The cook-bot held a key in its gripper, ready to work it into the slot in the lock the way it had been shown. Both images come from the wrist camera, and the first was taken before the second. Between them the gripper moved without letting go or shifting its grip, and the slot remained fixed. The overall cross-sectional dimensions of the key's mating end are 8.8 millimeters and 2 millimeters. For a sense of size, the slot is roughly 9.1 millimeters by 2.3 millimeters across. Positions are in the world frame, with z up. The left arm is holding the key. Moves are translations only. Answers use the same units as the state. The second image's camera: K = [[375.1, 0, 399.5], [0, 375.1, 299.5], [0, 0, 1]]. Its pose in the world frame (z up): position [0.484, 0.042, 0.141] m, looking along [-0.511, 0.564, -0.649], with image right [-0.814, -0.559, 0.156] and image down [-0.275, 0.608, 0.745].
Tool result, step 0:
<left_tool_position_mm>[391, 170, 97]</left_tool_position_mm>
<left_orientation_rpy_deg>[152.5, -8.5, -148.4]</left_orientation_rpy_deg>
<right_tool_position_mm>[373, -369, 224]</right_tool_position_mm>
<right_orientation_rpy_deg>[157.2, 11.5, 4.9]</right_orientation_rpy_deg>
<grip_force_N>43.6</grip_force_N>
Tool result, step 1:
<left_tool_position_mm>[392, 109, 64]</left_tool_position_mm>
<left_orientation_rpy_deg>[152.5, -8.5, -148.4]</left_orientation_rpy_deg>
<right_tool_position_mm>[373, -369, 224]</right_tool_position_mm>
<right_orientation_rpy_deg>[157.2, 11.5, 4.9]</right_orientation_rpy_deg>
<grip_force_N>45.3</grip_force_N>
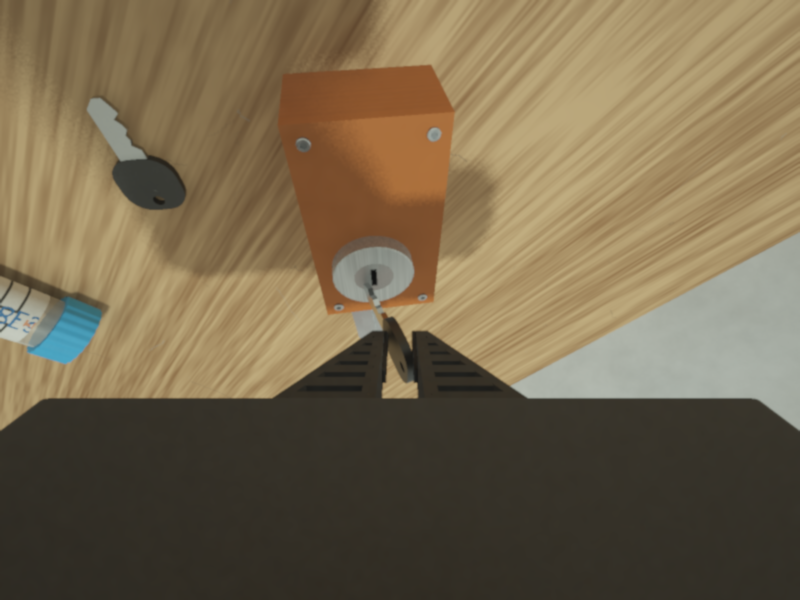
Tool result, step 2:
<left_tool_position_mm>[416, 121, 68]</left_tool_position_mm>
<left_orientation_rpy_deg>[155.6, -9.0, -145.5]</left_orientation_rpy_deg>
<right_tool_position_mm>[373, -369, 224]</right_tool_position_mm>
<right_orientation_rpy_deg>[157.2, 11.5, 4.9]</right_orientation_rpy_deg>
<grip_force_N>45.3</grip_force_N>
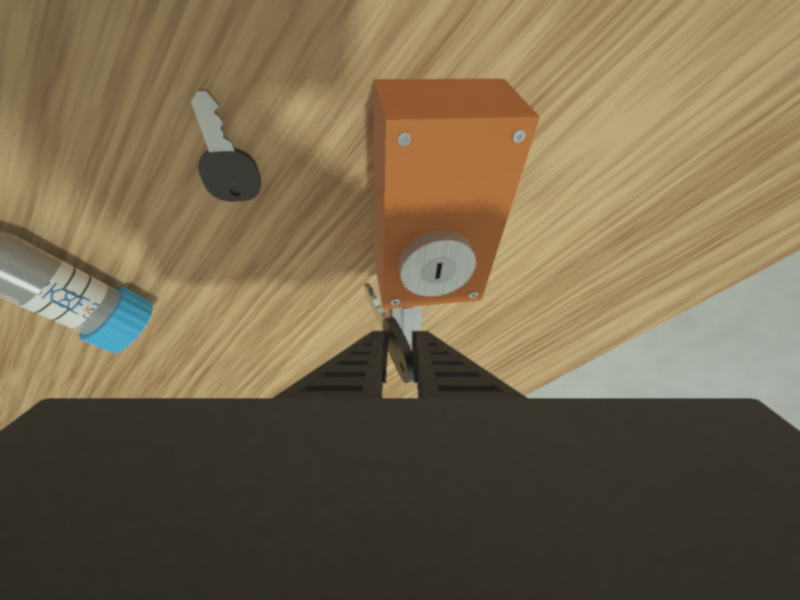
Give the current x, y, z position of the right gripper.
[373, -369, 224]
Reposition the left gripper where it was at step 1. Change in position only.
[-24, -12, -4]
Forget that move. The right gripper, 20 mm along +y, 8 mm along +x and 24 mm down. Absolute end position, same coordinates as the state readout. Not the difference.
[381, -349, 200]
